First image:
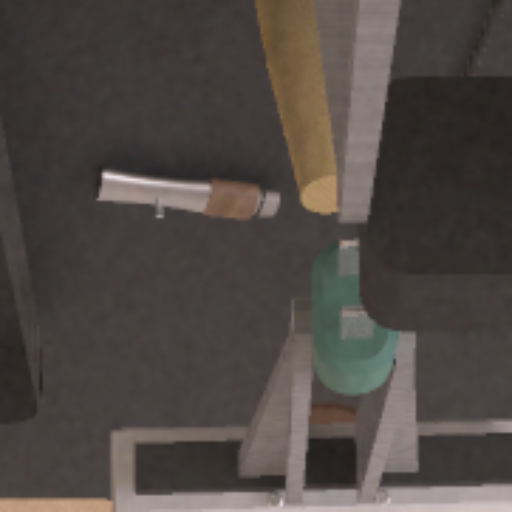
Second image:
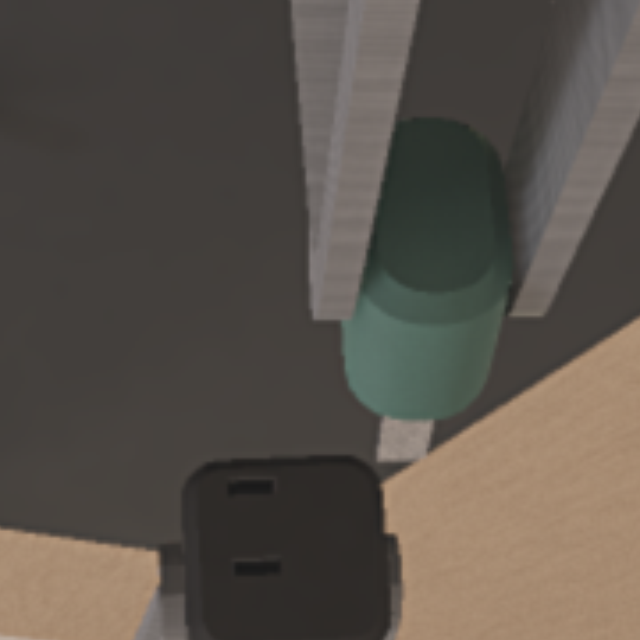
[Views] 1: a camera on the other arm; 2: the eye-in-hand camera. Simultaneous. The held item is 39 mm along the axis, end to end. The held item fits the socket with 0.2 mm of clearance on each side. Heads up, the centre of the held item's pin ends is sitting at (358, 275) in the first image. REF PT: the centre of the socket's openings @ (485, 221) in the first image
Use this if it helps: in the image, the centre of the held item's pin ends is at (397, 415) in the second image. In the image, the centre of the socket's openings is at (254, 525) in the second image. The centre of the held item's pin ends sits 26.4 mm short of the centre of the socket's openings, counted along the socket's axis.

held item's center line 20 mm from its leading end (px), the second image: (413, 318)

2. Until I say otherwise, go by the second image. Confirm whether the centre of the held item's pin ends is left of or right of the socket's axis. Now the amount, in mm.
15.6 mm right

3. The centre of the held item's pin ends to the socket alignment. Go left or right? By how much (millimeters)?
15.6 mm left
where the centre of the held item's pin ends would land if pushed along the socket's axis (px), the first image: (369, 190)

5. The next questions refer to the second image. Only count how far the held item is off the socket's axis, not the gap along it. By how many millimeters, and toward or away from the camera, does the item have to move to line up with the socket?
11.0 mm toward the camera.

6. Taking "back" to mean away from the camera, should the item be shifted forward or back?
forward

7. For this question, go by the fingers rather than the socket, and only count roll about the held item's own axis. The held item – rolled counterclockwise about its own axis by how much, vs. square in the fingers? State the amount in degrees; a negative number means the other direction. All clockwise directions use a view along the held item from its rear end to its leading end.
0

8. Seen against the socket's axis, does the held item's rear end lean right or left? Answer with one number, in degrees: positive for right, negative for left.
-6

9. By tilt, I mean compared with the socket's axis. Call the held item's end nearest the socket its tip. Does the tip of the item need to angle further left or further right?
Further left
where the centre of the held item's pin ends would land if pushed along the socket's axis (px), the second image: (371, 484)
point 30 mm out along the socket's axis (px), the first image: (456, 313)
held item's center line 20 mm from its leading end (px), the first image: (354, 307)

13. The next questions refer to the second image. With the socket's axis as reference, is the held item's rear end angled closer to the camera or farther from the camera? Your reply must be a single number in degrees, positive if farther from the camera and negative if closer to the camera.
11

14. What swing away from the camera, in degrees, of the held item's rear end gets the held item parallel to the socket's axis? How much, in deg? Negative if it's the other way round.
-11
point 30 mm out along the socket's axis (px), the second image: (265, 452)

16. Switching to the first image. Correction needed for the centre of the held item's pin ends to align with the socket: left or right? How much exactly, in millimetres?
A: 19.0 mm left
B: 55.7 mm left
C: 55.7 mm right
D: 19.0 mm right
D

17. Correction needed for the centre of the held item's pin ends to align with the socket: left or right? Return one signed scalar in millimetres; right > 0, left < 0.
19.0
